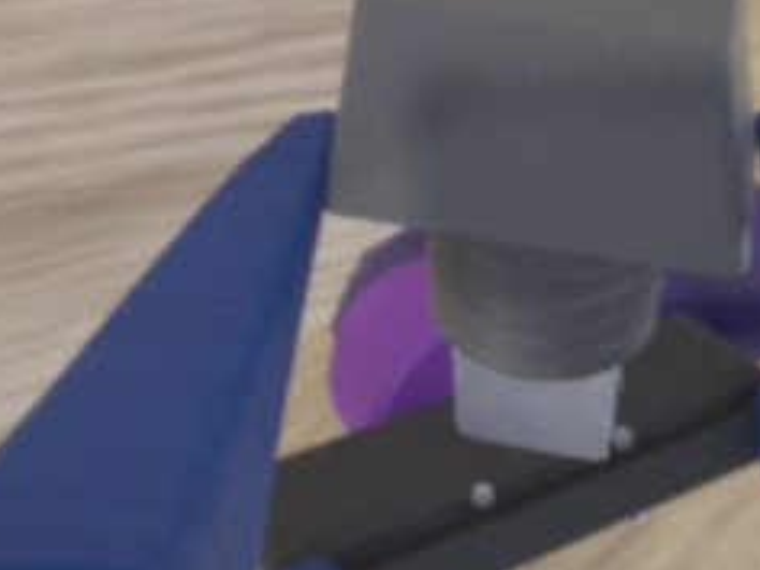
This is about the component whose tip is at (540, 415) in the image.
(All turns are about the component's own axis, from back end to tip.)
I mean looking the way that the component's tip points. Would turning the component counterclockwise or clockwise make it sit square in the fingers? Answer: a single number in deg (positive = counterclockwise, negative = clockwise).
11
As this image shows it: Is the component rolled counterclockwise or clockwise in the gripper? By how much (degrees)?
11° clockwise
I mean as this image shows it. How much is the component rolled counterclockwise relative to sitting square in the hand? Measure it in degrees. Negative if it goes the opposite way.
-11
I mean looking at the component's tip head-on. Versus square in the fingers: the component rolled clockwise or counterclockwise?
Counterclockwise
